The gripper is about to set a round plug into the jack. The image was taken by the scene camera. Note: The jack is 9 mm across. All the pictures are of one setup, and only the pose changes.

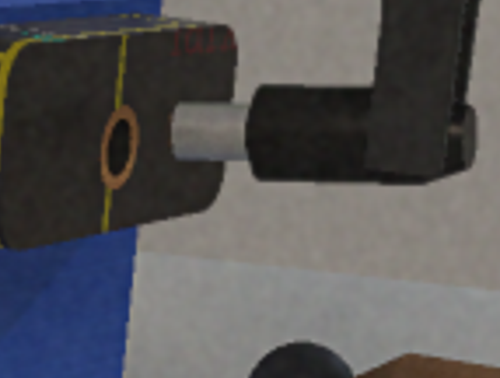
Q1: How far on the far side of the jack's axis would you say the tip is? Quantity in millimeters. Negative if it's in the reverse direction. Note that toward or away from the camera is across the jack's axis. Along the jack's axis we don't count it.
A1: -0.4

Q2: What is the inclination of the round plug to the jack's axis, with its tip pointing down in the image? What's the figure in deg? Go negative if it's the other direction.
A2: 7.1
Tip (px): [172, 130]
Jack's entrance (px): [119, 147]
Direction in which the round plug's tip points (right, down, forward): [-0.93, -0.07, 0.37]

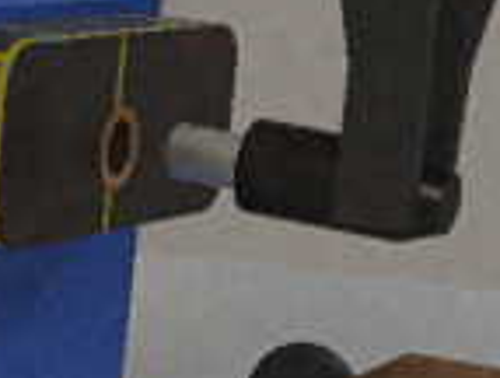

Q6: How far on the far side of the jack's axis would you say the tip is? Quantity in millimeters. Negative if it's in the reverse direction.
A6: 6.8

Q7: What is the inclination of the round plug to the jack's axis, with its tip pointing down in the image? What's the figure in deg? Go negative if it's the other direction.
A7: -2.0
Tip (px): [170, 148]
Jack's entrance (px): [119, 147]
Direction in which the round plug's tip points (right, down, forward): [-0.88, -0.23, 0.43]

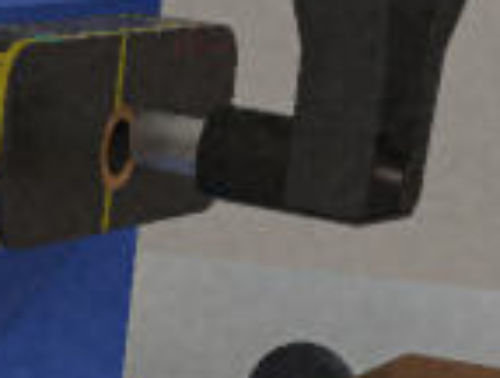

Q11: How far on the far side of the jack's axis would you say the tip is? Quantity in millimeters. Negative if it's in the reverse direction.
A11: 3.0

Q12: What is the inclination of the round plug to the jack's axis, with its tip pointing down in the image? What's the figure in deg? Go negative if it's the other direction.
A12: -1.5
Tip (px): [133, 135]
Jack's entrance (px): [119, 147]
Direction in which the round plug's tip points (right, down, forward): [-0.87, -0.22, 0.45]

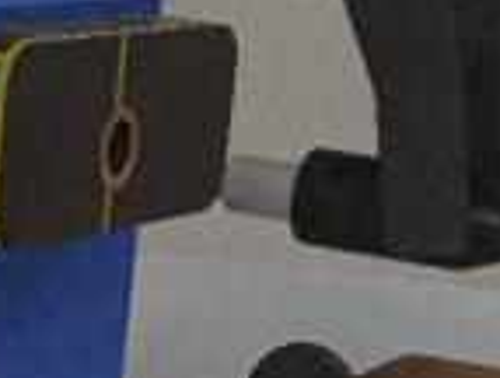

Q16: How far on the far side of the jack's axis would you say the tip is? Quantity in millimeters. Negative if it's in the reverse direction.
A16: -0.9

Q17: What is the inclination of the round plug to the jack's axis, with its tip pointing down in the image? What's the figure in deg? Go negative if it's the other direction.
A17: -0.5
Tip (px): [227, 181]
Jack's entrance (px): [119, 147]
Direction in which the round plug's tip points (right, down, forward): [-0.85, -0.20, 0.49]

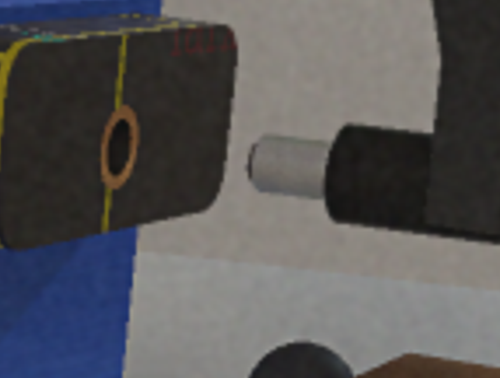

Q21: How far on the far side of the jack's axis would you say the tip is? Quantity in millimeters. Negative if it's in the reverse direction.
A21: -10.4

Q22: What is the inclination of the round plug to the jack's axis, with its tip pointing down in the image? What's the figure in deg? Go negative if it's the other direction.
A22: 1.4
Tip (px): [255, 162]
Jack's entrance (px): [119, 147]
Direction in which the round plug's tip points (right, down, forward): [-0.87, -0.17, 0.46]

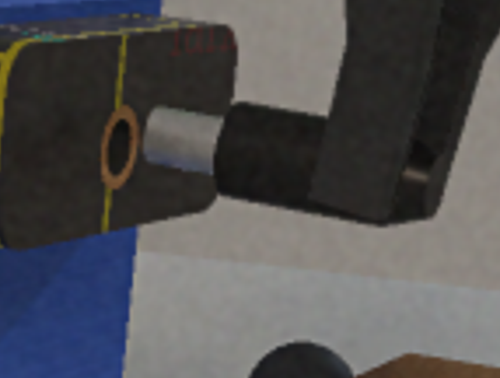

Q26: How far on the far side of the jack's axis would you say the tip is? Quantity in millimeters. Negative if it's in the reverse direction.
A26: -5.1

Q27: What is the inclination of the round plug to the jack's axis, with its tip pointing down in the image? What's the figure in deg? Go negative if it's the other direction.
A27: -1.7
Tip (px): [147, 133]
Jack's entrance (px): [119, 147]
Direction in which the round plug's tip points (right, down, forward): [-0.89, -0.22, 0.40]

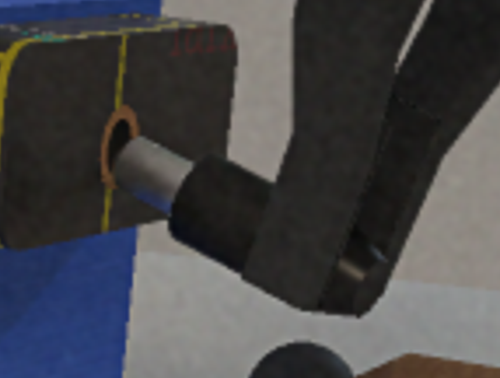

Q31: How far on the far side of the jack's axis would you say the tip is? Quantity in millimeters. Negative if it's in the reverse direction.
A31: -0.2

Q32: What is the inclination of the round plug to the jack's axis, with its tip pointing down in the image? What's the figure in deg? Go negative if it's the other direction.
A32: -16.5
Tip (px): [123, 158]
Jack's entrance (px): [119, 147]
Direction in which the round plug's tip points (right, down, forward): [-0.77, -0.47, 0.44]

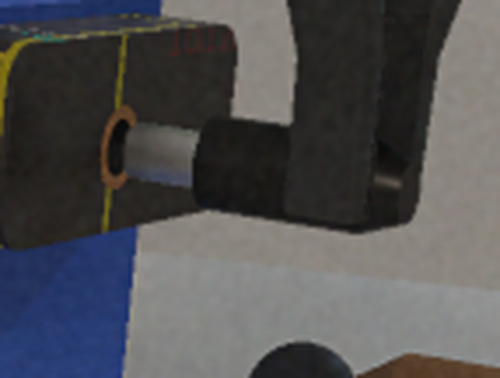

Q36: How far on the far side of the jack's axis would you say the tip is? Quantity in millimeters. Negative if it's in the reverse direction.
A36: 0.0

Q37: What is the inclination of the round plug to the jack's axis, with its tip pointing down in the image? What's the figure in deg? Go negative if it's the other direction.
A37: 0.0
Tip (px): [128, 149]
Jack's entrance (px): [119, 147]
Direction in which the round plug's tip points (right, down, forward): [-0.88, -0.19, 0.44]
